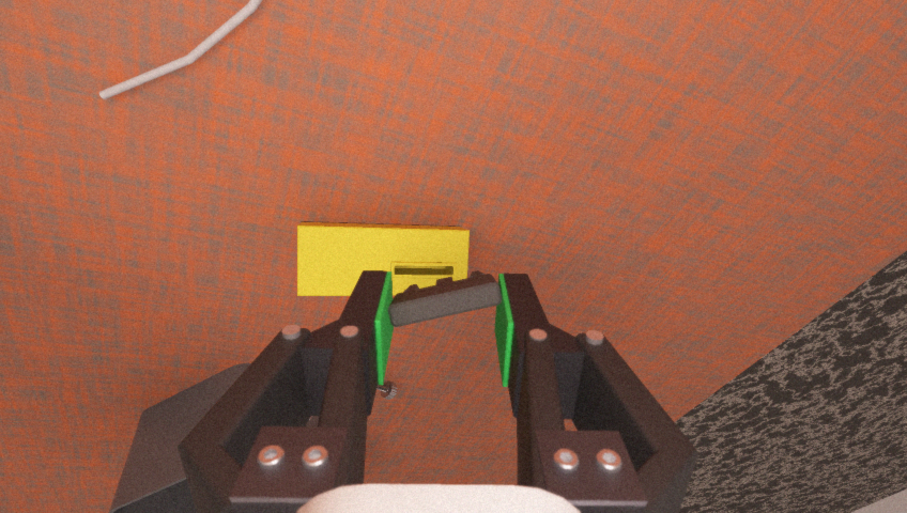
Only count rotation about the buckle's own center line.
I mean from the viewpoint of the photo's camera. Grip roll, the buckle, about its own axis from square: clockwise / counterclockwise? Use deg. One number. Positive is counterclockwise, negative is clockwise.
14
